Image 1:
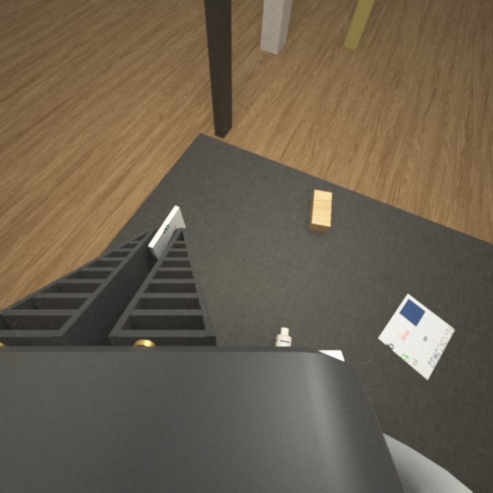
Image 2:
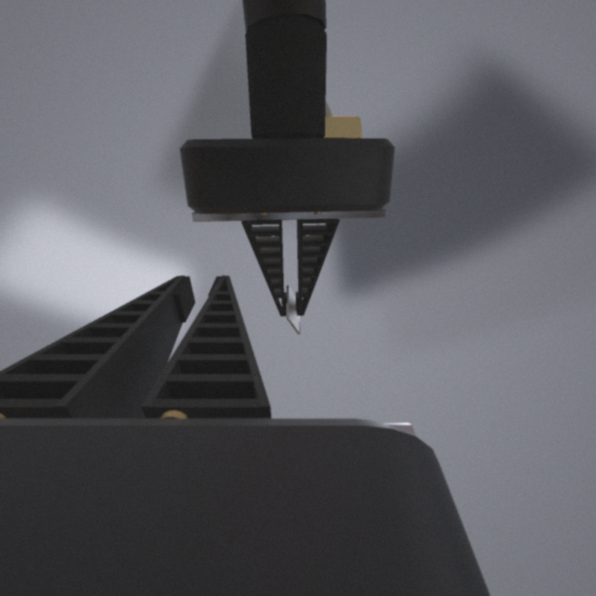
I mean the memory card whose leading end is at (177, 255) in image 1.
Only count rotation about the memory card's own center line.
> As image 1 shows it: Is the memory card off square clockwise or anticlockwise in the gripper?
Clockwise
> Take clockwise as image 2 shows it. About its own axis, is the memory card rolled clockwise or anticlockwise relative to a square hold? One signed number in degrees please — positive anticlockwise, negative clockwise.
22
